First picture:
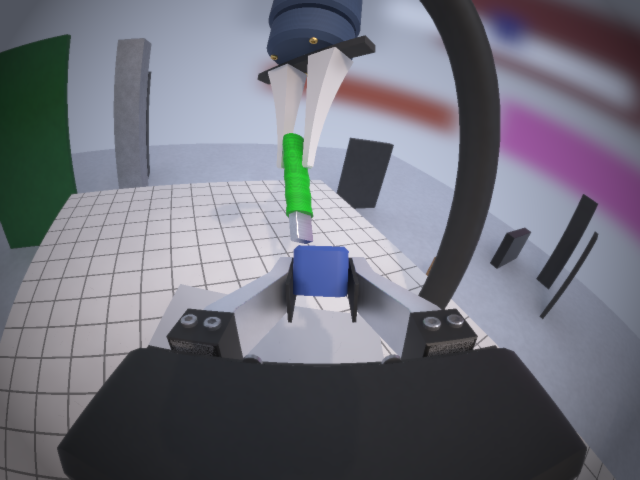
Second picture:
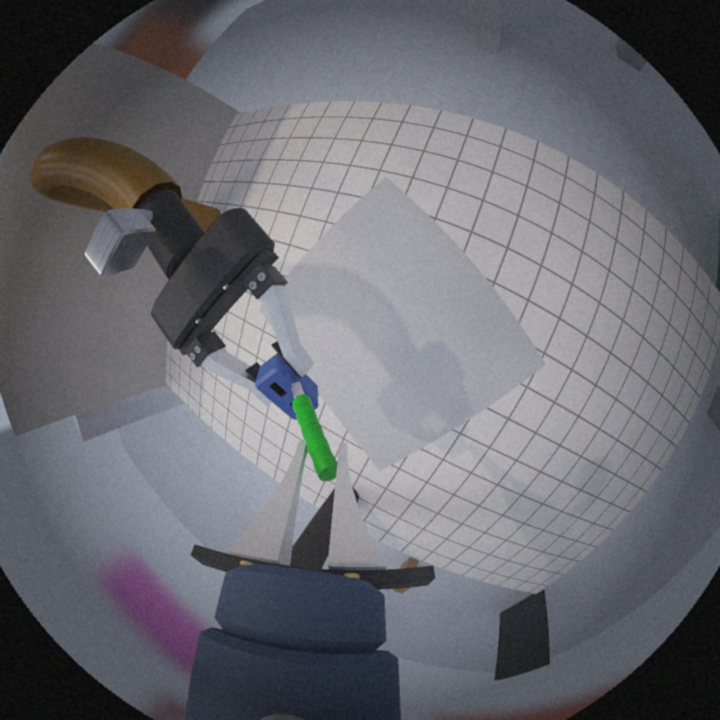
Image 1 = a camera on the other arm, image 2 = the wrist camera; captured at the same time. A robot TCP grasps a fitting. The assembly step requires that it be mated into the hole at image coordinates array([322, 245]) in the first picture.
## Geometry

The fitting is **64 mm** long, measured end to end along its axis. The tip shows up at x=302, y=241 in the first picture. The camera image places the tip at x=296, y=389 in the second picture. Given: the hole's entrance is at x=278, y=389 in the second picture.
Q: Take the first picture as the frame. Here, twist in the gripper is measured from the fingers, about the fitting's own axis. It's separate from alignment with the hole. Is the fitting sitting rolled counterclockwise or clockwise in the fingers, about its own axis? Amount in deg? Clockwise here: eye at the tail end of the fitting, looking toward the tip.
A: 2° clockwise

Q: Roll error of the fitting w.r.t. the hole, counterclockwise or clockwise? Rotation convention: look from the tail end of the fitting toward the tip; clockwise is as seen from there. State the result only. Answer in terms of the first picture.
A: Clockwise

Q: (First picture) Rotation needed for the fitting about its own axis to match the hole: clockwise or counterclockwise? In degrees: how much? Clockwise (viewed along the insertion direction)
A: 34° counterclockwise

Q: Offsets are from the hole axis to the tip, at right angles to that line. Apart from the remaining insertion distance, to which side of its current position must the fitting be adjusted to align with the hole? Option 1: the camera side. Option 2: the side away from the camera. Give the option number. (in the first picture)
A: 1

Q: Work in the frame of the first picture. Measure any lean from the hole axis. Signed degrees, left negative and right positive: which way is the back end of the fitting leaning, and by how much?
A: -7°

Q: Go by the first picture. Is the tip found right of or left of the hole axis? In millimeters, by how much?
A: 10.2 mm left

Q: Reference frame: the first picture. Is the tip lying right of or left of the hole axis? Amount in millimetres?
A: 10.2 mm left

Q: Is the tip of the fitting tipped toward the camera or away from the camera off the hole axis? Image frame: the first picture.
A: Toward

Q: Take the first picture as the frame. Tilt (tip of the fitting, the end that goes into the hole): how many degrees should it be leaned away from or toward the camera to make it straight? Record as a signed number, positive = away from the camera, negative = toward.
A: 15°
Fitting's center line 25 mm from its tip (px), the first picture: x=298, y=197
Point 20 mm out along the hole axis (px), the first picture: x=323, y=205
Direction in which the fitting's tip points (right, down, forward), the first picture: [0.11, 0.95, -0.31]
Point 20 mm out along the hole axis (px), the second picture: x=274, y=410
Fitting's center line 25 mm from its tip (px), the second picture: x=306, y=417
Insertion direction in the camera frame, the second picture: [-0.15, -0.52, 0.84]
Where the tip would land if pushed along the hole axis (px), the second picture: x=296, y=387
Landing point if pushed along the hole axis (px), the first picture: x=302, y=245
